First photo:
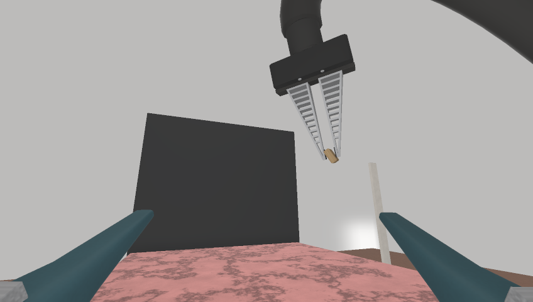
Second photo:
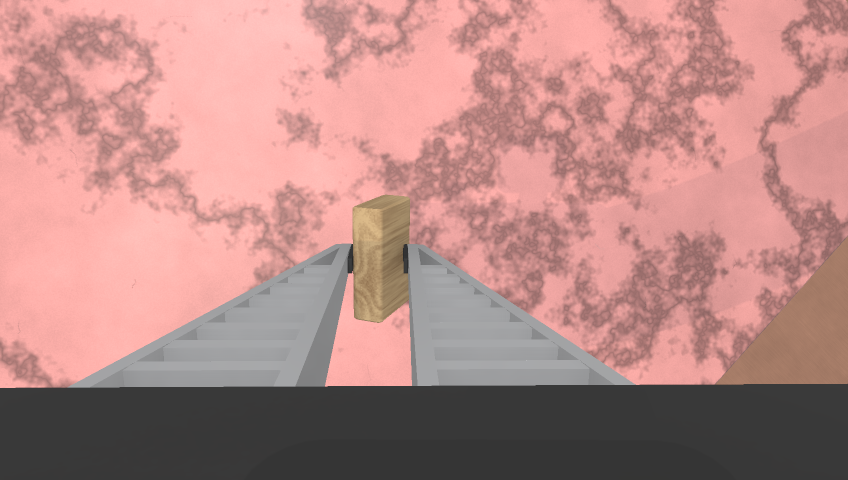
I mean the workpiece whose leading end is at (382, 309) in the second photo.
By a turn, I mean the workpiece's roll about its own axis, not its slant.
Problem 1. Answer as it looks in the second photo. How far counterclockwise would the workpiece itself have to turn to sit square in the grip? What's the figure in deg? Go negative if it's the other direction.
23.5
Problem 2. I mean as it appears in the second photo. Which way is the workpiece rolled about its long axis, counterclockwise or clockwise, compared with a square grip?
clockwise
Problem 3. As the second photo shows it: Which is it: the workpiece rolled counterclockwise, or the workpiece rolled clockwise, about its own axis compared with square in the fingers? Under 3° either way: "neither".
clockwise
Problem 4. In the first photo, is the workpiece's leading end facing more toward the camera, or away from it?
toward
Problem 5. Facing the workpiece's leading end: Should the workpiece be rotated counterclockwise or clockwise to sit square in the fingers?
clockwise
